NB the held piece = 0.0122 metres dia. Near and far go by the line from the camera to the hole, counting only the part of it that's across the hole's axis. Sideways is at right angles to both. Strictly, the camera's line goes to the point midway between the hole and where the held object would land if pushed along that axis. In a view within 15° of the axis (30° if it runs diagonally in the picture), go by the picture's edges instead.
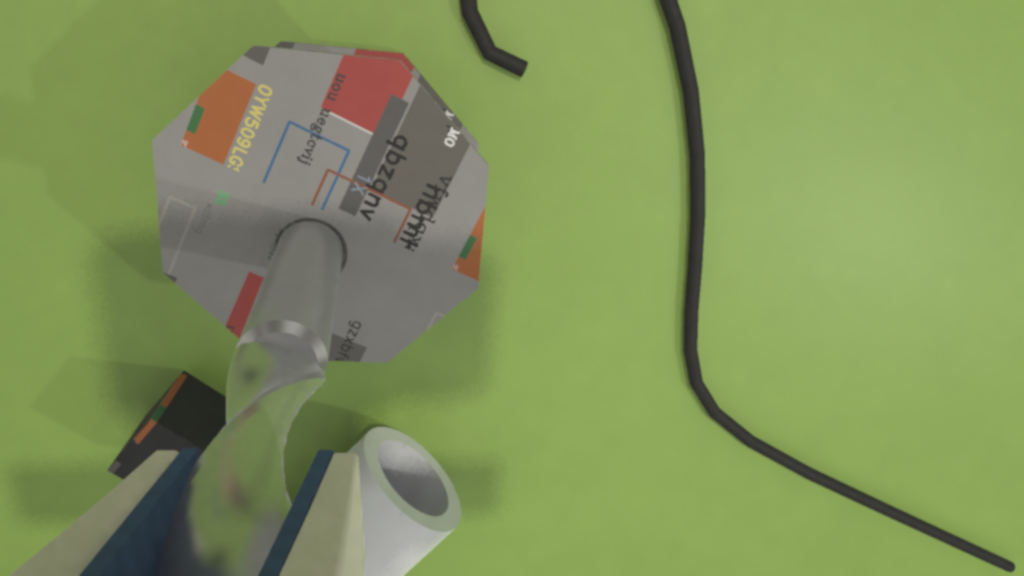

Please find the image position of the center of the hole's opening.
[311, 252]

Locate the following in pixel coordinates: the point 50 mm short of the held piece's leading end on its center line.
[276, 379]

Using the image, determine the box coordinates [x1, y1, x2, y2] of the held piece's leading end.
[284, 225, 336, 272]

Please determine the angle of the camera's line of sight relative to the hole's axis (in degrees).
20.3 degrees

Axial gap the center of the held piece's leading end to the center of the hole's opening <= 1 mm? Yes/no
Yes

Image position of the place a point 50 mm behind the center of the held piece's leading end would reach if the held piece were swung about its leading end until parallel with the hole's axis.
[253, 369]

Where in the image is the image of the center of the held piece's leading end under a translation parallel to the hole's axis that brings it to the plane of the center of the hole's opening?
[311, 248]

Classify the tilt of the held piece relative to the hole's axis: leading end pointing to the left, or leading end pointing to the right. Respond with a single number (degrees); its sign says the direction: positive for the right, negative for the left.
-3.6

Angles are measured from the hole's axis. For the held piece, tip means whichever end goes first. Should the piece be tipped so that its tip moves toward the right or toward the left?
Its tip should move toward the right.

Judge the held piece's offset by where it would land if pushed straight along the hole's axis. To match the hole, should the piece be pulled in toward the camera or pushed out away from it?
Pushed out

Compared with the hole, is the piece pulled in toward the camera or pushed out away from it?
Pulled in

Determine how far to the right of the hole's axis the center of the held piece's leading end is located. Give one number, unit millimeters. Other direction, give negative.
-0.3

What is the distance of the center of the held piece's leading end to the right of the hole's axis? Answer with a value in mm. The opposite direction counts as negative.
-0.3

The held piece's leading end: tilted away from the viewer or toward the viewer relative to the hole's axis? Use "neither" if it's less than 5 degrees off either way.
neither

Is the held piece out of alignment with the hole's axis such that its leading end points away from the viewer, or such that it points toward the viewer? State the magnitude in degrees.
Toward, 0.2 degrees
